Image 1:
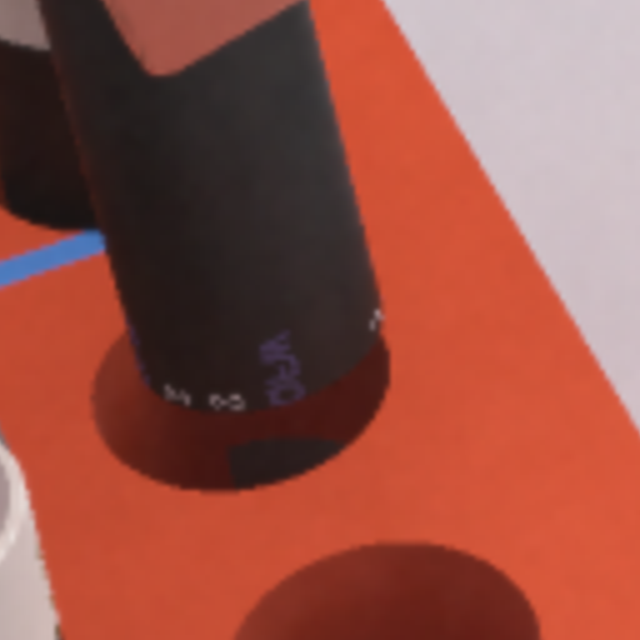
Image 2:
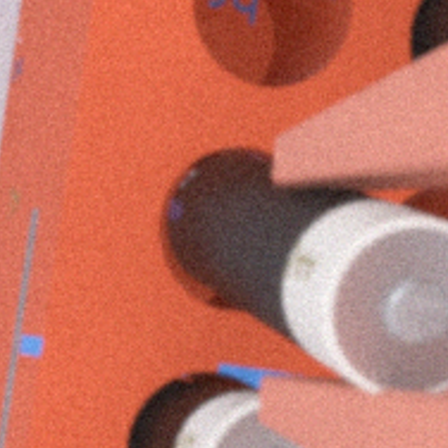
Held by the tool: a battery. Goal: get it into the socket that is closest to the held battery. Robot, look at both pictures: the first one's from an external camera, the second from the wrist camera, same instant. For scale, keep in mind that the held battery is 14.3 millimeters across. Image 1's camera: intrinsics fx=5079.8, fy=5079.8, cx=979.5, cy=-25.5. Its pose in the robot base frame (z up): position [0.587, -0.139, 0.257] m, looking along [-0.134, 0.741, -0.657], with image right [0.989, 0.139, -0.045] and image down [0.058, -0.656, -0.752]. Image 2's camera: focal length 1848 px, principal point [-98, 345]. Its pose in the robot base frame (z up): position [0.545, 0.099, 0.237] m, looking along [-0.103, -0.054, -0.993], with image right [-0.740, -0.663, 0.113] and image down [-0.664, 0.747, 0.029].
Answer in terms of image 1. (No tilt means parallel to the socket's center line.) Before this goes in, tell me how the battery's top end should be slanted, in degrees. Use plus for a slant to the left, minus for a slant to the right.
-3°

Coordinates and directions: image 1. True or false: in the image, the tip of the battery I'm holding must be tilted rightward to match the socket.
False

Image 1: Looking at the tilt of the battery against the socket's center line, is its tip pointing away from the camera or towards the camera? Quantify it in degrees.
Towards, 10 deg

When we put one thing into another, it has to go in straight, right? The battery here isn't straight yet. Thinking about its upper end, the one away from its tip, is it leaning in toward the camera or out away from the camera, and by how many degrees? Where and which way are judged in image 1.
Out away from the camera, 10 degrees.

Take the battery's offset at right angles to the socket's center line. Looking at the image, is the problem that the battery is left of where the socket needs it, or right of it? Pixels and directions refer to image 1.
It's right of it.
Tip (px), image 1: [261, 340]
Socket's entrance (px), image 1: [241, 382]
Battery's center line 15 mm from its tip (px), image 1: [206, 126]
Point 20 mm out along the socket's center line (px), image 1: [190, 127]
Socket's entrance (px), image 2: [239, 229]
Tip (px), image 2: [234, 222]
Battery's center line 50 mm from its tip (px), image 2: [414, 310]
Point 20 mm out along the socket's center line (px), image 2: [302, 222]
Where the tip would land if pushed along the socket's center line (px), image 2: [225, 223]
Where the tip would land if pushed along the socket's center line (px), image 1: [269, 377]

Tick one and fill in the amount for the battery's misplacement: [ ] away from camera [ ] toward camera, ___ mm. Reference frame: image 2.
Toward camera, 1 mm

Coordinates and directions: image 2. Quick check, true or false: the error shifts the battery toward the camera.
True
